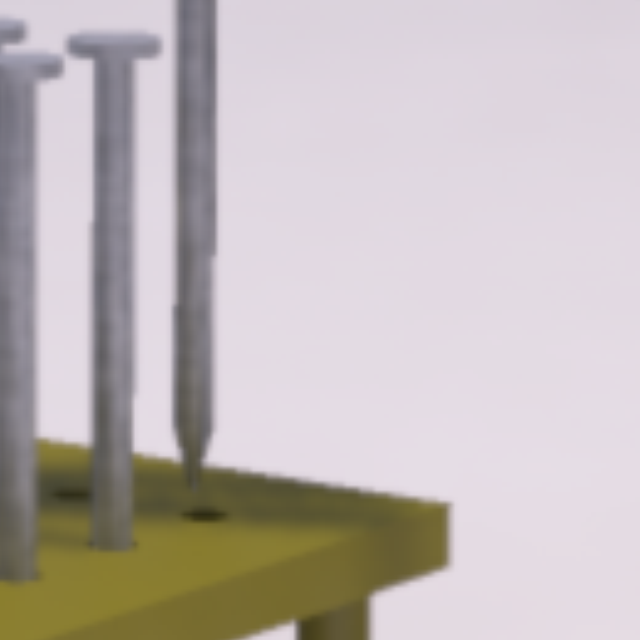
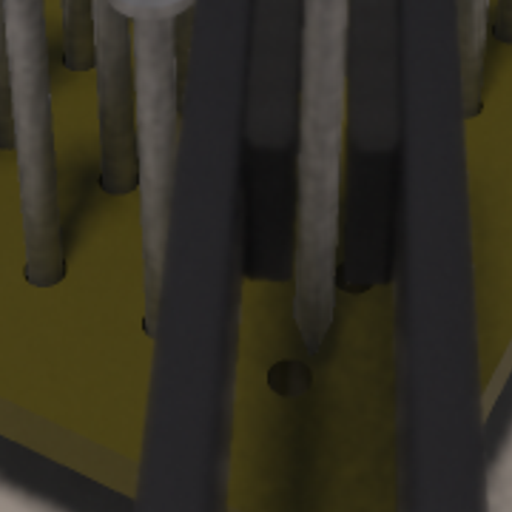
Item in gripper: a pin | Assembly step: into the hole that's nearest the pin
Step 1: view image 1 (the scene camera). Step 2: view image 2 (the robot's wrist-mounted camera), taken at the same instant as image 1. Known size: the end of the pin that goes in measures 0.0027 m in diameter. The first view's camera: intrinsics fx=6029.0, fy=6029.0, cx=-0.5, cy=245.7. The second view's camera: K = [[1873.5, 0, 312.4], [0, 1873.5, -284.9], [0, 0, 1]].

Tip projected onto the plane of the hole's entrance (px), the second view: [312, 366]
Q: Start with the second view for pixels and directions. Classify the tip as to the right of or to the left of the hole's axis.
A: Right
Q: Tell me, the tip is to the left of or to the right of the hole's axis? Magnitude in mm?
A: Right, 2 mm
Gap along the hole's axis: 1 mm
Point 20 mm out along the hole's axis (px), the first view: [207, 211]
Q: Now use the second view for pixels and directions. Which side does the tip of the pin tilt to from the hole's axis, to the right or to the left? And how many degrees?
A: 0°
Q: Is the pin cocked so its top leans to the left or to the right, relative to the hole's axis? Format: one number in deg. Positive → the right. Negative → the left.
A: 0
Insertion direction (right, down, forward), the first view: [0.00, 0.98, 0.18]
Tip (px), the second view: [312, 354]
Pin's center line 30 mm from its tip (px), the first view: [196, 31]
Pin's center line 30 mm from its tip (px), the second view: [324, 31]
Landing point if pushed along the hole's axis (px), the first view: [192, 509]
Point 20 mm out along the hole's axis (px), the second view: [293, 174]
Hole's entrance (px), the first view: [204, 515]
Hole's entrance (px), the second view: [289, 378]
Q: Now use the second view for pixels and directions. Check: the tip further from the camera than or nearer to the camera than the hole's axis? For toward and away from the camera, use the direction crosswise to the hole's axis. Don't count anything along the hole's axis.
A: Further
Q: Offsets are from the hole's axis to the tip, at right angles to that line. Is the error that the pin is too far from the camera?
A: Yes
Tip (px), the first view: [193, 489]
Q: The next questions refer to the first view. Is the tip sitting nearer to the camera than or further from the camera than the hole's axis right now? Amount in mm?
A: Further, 2 mm
